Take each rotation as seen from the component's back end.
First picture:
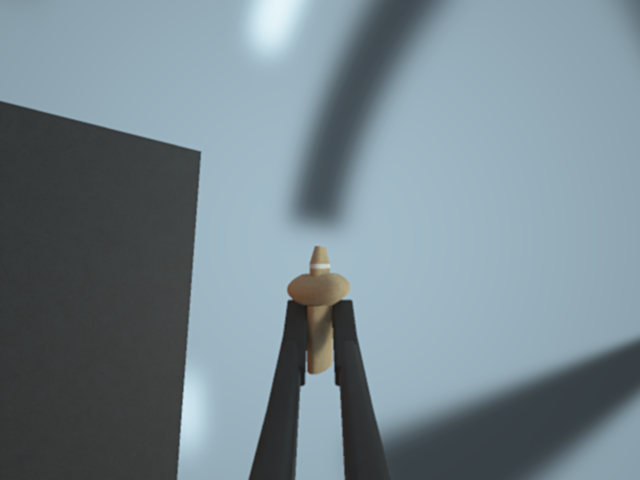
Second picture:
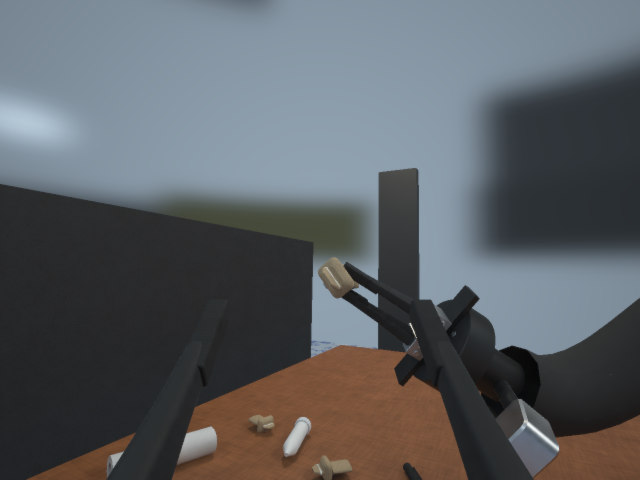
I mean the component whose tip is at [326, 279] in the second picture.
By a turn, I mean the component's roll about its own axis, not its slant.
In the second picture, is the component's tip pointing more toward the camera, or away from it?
toward

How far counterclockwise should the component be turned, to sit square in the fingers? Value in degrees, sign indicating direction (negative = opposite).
-14
